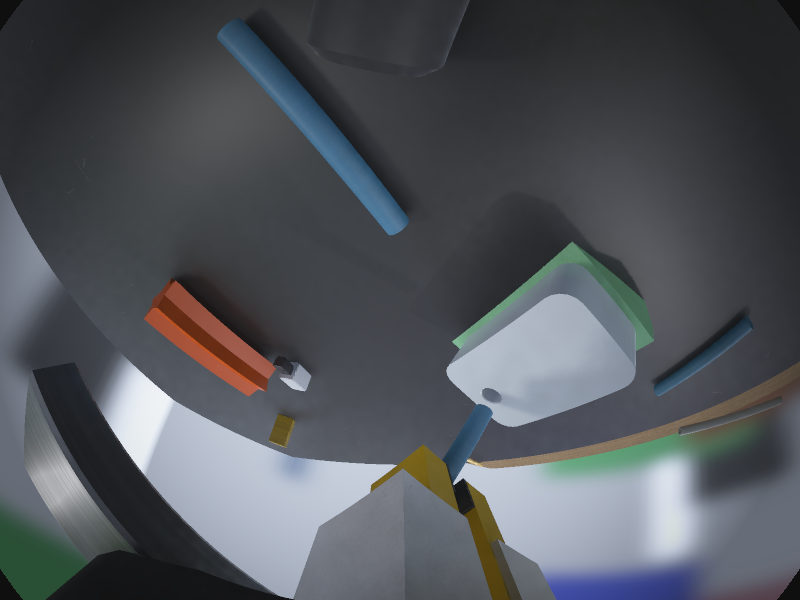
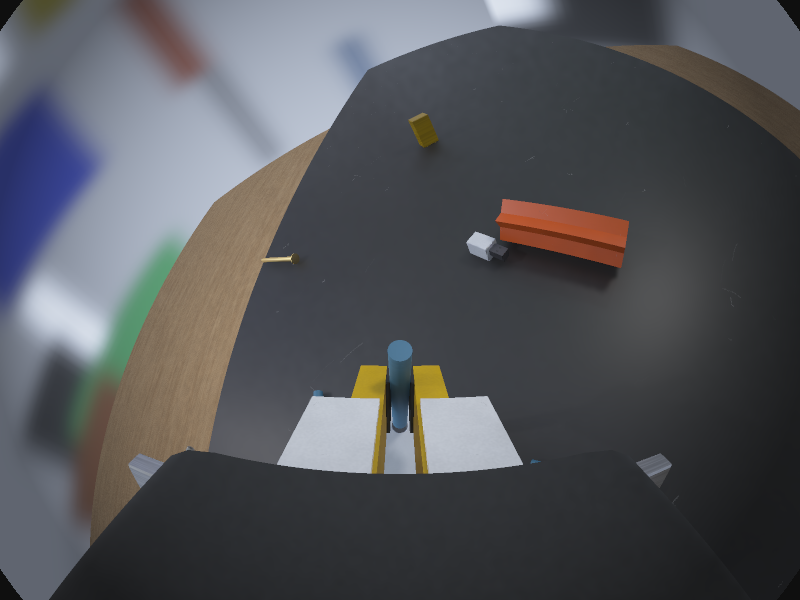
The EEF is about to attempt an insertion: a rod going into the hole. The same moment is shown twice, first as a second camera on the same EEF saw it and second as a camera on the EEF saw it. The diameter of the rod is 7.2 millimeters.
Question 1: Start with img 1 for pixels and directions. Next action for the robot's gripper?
It's lined up and straight, so push it straight in.
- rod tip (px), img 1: (483,410)
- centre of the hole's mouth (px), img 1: (491,396)
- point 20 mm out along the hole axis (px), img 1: (467,438)
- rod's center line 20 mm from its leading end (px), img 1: (457,455)
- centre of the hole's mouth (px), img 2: (399,425)
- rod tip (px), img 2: (399,421)
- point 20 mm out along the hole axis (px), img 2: (399,413)
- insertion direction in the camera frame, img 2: [0.00, 0.64, 0.77]
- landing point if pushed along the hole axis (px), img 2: (399,425)
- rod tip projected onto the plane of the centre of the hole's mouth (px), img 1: (491,396)
